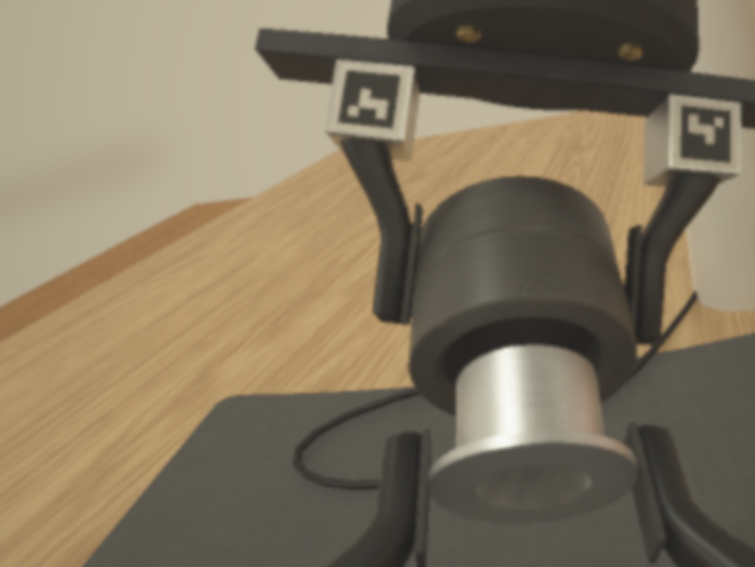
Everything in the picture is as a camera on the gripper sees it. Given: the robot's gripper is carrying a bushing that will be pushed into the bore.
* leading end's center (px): (526, 386)
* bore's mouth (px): (523, 371)
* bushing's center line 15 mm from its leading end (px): (531, 454)
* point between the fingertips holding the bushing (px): (529, 441)
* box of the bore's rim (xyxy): [443, 322, 603, 411]
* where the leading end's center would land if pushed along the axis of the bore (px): (525, 364)
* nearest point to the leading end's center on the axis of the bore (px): (525, 393)
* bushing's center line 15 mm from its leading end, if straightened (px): (531, 454)

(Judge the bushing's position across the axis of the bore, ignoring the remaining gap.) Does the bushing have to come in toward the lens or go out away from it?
out

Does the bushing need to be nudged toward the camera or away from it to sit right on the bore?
Away from it
